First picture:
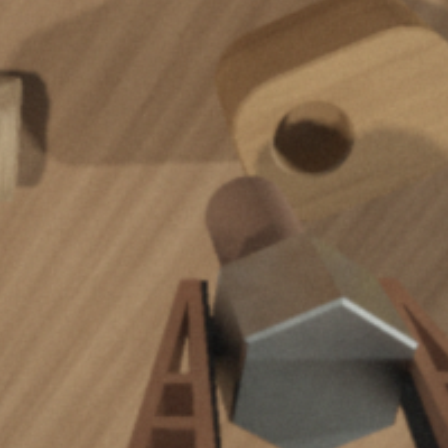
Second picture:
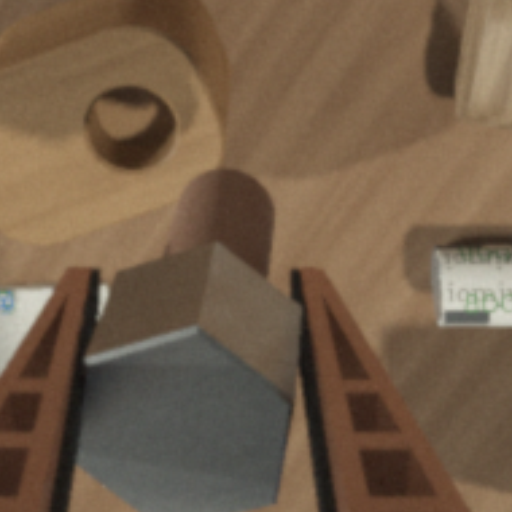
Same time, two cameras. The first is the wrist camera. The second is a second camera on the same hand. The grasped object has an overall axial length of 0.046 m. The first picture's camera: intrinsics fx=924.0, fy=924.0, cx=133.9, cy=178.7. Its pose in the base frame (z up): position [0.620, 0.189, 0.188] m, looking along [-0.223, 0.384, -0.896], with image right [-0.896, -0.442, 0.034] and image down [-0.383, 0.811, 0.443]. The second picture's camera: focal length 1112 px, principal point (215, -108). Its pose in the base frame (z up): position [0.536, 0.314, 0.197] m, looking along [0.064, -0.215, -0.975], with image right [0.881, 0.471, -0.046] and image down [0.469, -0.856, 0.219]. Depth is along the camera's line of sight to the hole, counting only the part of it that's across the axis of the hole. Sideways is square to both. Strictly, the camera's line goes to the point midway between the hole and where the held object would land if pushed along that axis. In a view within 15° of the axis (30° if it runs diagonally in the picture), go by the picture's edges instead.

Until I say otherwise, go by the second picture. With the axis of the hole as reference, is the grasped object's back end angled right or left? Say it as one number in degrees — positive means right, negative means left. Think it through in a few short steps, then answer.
Tip at (227, 206)
30 mm back along its center line: (200, 336)
If it were straight, that would be at (218, 336)
The difference has a component of 17.1 px left
At about 8.78 px/mm, that's 17.1 / 8.78 = 1.9 mm
Its back end leans asin(1.9 / 30) = 4° that way, so its tip points right
Final answer: -4

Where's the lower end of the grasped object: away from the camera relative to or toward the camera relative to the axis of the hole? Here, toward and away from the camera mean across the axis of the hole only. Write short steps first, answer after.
The second picture: tip at (227, 206), hole at (131, 130)
The first picture: tip at (243, 207), hole at (312, 140)
Let g be the gap along the axis, d the offset away from the second picture's camera, and s the offset to the right in the second picture
s ≈ 16.2 mm
In the second picture it looks 6.6 mm out along the axis: 0.43 g + 0.9 d - 0.09 s = 6.6
In the first picture it looks 4.9 mm out along the axis: 0.45 g - 0.71 d - 0.53 s = 4.9
Solving: g = 25.1 mm, d = -3.1 mm
Final answer: Toward
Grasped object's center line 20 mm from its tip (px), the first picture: (272, 271)
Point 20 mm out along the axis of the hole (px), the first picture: (336, 188)
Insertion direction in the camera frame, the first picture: [-0.03, -0.44, 0.90]
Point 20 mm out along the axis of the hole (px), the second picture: (115, 189)
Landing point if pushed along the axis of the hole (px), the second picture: (233, 130)
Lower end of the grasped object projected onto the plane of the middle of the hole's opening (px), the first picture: (225, 145)
